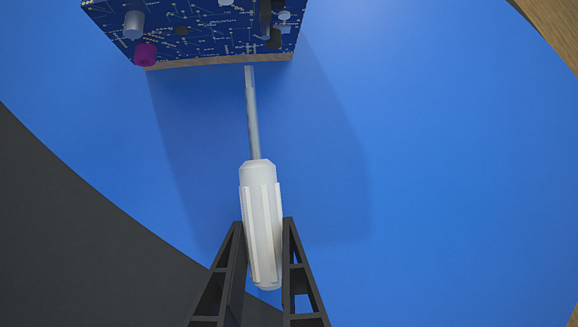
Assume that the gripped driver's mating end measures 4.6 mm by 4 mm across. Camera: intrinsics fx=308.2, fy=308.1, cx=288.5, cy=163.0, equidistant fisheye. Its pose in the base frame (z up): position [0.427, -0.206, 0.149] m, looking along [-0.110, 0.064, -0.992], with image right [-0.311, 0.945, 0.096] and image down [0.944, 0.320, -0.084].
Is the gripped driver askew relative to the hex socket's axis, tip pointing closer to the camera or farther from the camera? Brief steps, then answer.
If it were straight, the gripped driver would be seen about 67° from end-on
It's seen about 71° from end-on
Its rear end leans 71 - 67 = 4° farther from the camera, so its tip points closer to the camera
Answer: closer
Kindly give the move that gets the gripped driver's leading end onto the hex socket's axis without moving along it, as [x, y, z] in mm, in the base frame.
[16.2, -40.0, 6.8]
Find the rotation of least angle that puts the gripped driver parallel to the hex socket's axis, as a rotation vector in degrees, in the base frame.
[1, -4, -2]
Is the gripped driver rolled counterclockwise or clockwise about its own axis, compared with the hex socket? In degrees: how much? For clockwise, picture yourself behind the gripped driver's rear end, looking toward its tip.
Hard to tell from this view: somewhere between 16° clockwise and 28° counterclockwise. A closer look or another angle would help.
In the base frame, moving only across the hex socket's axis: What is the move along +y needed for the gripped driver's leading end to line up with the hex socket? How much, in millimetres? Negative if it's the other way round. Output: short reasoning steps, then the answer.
Move right ≈ -43.6 mm, along [-0.37, 0.91, -0.20]
Move farther from the camera ≈ 1.9 mm, along [0.07, -0.18, -0.98]
y: -43.6 × 0.91 + 1.9 × -0.18 = -40.0 mm
Answer: -40.0
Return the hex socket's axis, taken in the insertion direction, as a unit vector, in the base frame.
[-0.93, -0.38, 0.00]
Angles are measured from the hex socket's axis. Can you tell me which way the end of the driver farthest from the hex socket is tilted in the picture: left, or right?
Right
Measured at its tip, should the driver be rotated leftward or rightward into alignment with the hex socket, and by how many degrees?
Rightward, 3°
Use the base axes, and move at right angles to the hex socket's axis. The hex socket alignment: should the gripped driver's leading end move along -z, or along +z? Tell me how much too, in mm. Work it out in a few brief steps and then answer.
Move right ≈ -43.6 mm, along [-0.37, 0.91, -0.20]
Move farther from the camera ≈ 1.9 mm, along [0.07, -0.18, -0.98]
z: -43.6 × -0.2 + 1.9 × -0.98 = 6.9 mm
Answer: +z, 6.9 mm
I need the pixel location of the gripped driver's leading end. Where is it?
[247, 66]
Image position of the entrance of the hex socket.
[144, 62]
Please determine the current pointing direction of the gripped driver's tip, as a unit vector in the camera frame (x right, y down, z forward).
[-0.10, -0.99, 0.01]
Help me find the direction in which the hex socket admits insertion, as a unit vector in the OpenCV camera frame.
[-0.07, -0.99, 0.08]
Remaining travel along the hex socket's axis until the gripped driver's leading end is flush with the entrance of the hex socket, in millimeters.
3.0 mm
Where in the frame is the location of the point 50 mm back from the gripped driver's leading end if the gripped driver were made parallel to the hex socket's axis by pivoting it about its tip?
[253, 186]
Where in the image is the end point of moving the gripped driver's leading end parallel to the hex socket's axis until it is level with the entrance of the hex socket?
[247, 59]
